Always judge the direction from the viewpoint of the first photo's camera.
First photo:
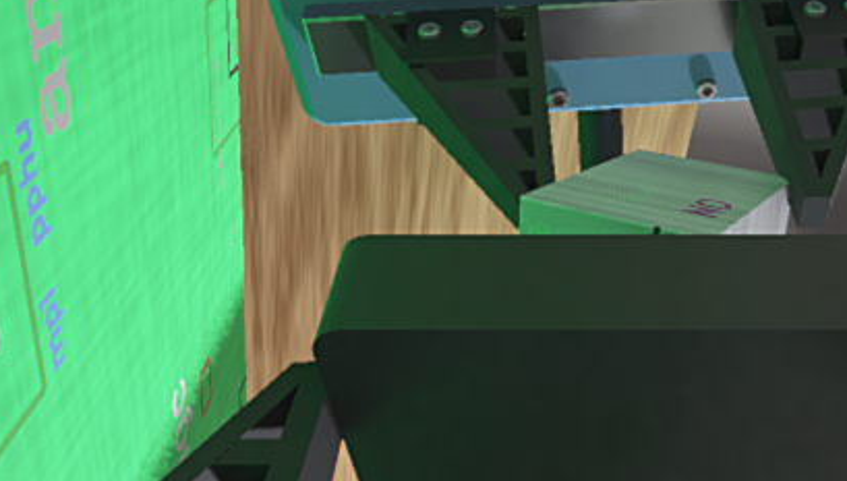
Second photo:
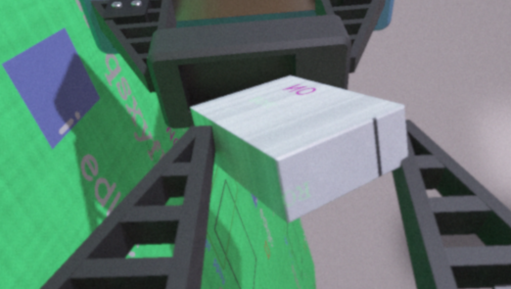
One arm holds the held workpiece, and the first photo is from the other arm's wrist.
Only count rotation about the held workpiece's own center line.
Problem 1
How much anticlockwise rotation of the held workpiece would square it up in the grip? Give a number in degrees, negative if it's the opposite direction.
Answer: +9
